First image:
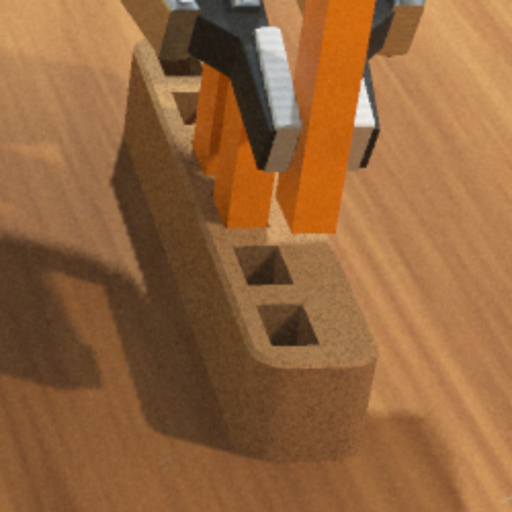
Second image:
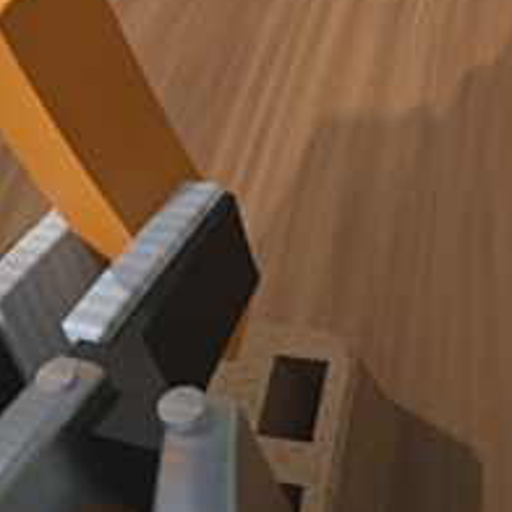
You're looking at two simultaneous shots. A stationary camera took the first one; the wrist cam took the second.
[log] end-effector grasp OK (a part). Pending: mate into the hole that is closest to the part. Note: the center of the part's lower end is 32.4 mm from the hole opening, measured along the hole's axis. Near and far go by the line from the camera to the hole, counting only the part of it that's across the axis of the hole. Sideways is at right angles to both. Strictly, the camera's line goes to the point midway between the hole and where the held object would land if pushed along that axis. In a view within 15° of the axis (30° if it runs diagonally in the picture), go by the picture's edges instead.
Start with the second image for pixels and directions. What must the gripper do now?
It's lined up and straight, so slide it straight in.
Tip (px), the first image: (305, 215)
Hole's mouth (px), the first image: (287, 324)
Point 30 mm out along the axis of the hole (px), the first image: (303, 223)
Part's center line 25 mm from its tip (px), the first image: (319, 126)
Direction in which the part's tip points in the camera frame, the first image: [-0.01, 0.83, 0.55]
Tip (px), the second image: (220, 313)
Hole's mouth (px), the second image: (292, 397)
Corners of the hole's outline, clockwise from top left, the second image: (275, 354), (329, 360), (312, 443), (255, 434)
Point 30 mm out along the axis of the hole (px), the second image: (227, 321)
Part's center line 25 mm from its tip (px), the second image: (149, 218)
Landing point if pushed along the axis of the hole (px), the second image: (292, 398)
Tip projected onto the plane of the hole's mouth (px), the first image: (287, 324)
